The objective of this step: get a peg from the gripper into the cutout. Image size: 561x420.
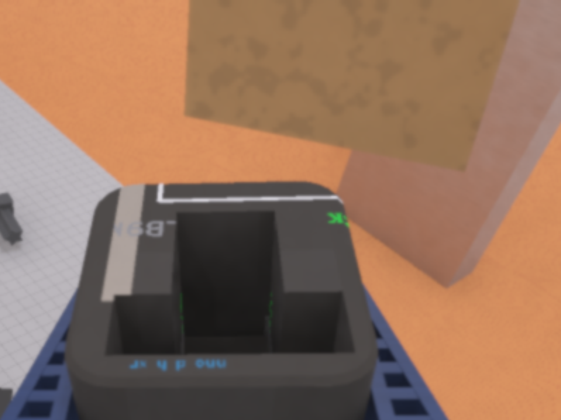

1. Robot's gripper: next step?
Tilt the peg's rear end 4° left and 6° towards the camera, pivoting on its tip. Roll it 21° counterclockwise, as seen from its rear end. Shift the peg 15.8 mm left. Then push it straight in.
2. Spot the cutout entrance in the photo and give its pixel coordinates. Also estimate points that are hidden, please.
(227, 274)
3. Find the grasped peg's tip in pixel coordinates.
(346, 97)
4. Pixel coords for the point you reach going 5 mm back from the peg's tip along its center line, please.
(354, 58)
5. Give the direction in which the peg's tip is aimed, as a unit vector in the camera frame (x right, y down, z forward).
[-0.04, 0.78, 0.63]
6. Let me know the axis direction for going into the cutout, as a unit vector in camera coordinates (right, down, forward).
[0.04, 0.71, 0.70]
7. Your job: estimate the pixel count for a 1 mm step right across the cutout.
5.9
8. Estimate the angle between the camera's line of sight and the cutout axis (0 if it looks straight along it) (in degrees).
51°
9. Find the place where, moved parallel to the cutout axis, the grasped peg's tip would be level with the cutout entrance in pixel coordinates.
(322, 284)
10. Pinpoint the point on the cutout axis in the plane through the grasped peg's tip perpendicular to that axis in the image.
(227, 90)
